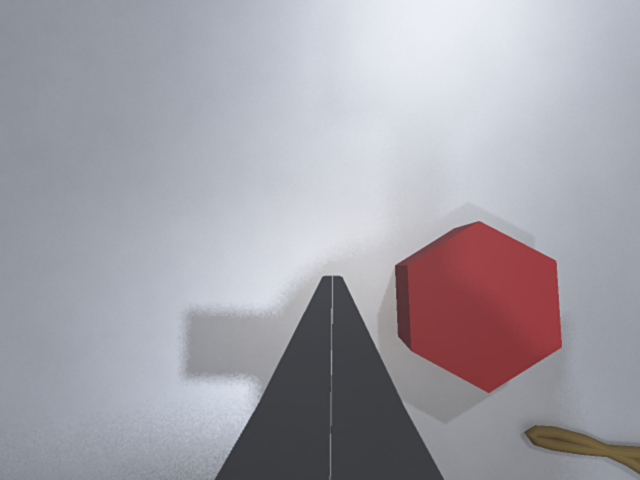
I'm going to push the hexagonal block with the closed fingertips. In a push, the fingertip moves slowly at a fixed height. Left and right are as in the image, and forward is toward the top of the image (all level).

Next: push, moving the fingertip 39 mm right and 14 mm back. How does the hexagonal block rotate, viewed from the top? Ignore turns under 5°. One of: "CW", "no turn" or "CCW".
CCW

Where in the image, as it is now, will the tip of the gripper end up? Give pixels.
[453, 327]

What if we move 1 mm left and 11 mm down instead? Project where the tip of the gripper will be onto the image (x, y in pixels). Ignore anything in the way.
[329, 280]
